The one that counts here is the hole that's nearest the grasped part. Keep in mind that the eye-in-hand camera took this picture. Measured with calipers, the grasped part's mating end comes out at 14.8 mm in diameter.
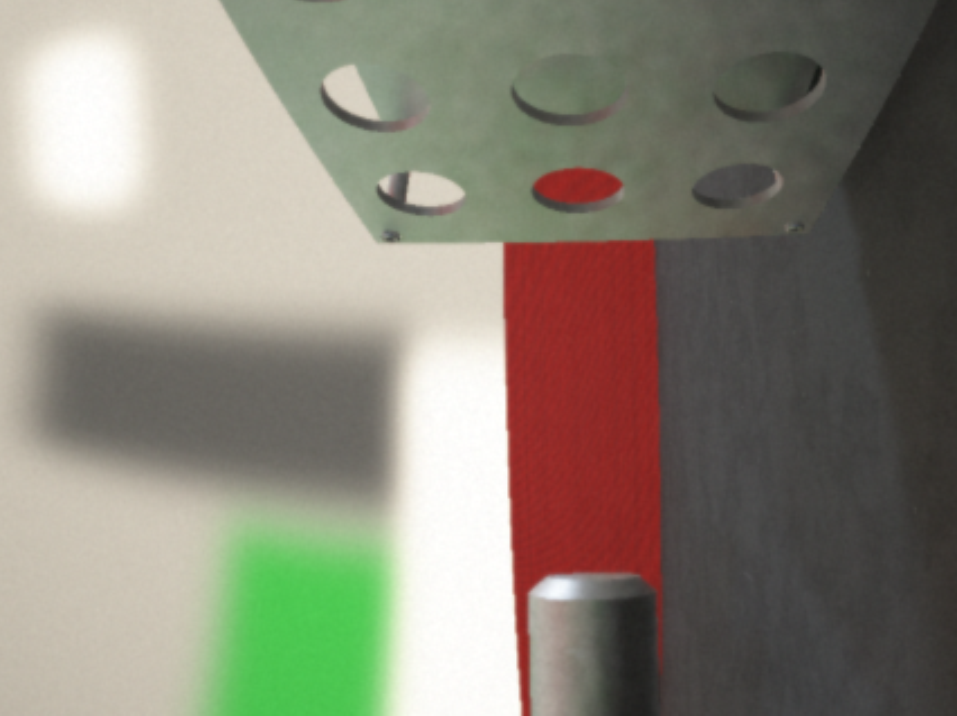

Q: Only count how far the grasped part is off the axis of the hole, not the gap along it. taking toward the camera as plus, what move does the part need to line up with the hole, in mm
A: -1.6 mm

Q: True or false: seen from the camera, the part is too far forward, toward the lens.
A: True

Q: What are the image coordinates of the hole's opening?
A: [570, 92]

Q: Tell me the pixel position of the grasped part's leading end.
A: [592, 576]

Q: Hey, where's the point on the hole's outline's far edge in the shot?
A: [570, 126]

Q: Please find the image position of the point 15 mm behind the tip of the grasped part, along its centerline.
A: [595, 694]

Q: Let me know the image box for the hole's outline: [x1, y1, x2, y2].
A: [511, 54, 628, 126]

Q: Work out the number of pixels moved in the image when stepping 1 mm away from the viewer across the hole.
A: 3.8

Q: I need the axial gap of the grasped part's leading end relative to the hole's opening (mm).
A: 70.5 mm

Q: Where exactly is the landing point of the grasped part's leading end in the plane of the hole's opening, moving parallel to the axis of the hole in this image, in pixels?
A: [585, 86]

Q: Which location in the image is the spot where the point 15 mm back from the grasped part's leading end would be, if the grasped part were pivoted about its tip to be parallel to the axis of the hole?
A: [594, 694]

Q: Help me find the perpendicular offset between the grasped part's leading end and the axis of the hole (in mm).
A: 2.9 mm
